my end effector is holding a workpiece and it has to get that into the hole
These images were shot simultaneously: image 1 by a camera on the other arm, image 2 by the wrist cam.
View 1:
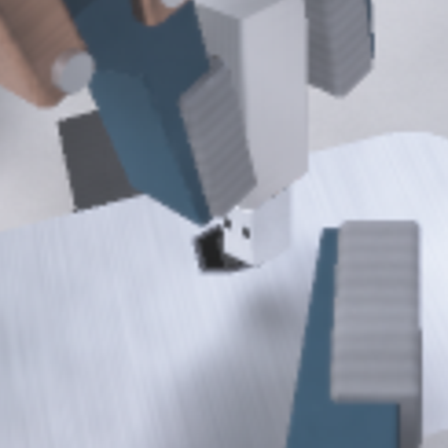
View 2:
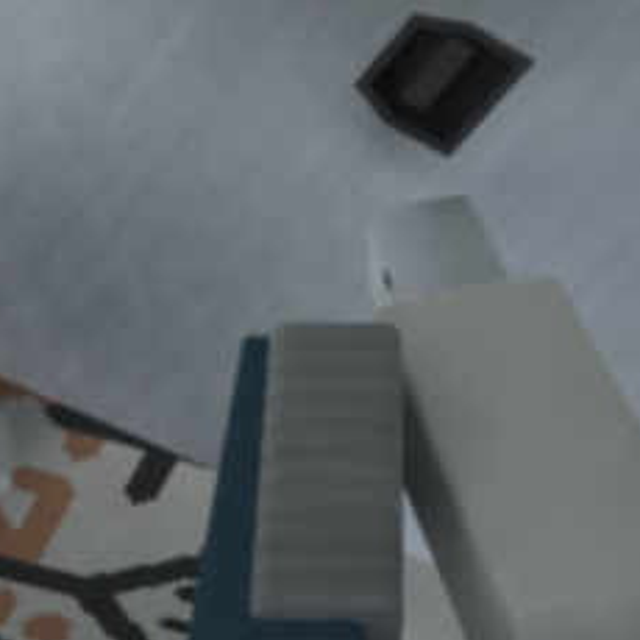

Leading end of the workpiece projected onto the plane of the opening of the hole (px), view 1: (262, 282)
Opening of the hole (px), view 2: (438, 80)

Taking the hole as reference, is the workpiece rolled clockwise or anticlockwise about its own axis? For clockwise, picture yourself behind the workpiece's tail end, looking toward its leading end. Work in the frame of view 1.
Anticlockwise
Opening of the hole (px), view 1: (226, 247)

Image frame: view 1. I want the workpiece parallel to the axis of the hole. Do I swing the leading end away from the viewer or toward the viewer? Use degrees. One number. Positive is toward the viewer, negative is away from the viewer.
-10

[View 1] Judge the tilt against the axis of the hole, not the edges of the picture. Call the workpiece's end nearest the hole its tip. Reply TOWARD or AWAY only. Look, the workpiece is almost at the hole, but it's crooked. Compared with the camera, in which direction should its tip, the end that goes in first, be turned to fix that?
AWAY

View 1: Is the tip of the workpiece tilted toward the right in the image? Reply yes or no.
no

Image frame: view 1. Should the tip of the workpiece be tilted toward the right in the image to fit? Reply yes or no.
yes
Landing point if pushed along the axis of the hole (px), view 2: (409, 180)
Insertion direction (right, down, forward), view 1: [0.04, 0.68, 0.73]
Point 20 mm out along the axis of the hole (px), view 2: (462, 259)
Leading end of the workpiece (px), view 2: (416, 245)
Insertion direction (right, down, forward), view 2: [-0.07, -0.66, 0.75]

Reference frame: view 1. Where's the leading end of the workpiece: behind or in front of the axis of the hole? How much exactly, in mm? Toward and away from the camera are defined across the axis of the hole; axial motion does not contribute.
In front, 8.3 mm

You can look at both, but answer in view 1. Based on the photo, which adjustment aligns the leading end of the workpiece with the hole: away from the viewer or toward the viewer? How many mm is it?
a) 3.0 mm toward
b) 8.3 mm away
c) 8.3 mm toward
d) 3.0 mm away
b
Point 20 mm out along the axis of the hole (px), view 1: (207, 155)
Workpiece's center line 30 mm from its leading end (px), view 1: (248, 67)
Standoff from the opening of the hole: 7.6 mm
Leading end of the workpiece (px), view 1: (255, 248)

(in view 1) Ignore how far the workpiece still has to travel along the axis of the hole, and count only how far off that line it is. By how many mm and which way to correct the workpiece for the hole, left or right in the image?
4.2 mm left

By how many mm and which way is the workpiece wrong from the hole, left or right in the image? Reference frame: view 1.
4.2 mm right
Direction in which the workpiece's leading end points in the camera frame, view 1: [-0.03, 0.81, 0.58]

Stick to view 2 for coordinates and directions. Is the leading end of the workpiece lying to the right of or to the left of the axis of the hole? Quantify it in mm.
Left, 3.0 mm

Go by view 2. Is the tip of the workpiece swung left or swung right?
It's swung left.

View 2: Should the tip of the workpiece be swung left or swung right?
It should be swung right.
